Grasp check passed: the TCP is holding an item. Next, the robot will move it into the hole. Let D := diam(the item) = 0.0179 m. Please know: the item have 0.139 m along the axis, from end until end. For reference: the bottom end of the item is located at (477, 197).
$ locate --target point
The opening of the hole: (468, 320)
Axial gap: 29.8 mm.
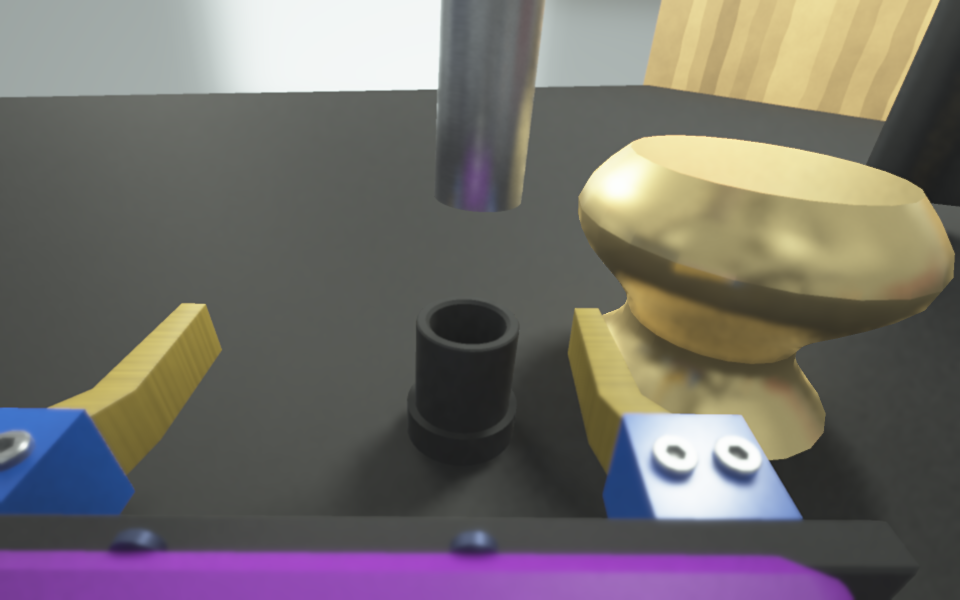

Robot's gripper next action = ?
It's lined up and straight, so slide it straight in.

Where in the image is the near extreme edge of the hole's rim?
(466, 342)

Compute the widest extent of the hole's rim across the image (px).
78

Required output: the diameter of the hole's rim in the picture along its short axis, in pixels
41

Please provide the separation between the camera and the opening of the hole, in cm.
11.6 cm

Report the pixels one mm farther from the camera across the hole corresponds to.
2.2

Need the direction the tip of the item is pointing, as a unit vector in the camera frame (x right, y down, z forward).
[-0.08, 0.87, 0.49]

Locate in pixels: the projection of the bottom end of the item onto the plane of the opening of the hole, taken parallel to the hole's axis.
(468, 320)

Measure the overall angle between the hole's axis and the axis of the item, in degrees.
0.0

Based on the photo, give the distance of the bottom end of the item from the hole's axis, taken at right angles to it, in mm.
0.0
